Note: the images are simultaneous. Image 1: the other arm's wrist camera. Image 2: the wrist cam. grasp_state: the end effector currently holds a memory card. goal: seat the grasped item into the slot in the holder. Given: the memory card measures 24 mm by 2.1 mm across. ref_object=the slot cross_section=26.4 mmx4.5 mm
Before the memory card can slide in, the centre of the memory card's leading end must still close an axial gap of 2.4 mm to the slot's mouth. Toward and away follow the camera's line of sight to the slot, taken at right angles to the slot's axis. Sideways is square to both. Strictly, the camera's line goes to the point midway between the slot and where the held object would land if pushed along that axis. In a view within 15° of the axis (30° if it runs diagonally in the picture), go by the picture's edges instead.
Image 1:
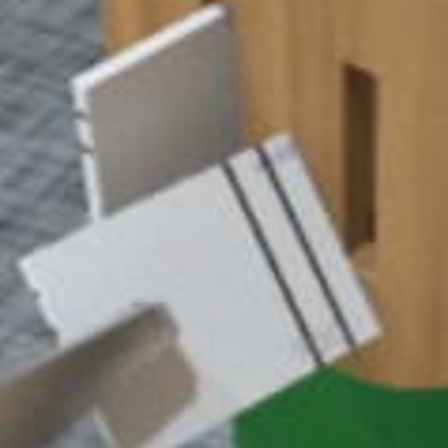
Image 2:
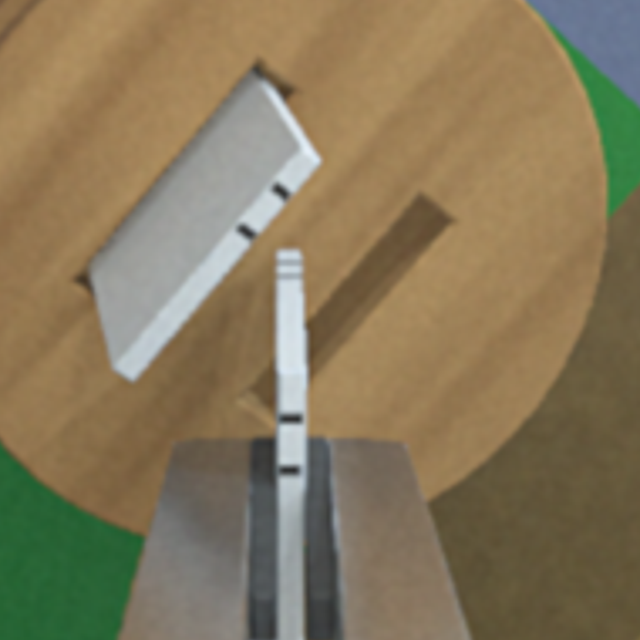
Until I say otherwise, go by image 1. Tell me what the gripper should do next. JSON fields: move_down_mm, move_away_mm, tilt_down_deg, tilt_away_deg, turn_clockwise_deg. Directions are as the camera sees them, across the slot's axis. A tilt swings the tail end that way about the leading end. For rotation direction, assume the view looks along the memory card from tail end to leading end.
{"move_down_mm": -3.6, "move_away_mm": -6.8, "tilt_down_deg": 7, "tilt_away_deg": -10, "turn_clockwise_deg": 40}
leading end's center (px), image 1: (331, 233)
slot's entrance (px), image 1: (357, 175)
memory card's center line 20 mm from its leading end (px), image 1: (175, 314)
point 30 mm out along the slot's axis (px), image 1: (146, 317)
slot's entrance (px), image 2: (346, 312)
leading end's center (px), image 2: (288, 371)
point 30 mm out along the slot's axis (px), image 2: (429, 459)
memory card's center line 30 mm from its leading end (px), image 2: (290, 504)
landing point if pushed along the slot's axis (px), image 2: (283, 360)
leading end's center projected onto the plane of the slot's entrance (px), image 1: (346, 223)
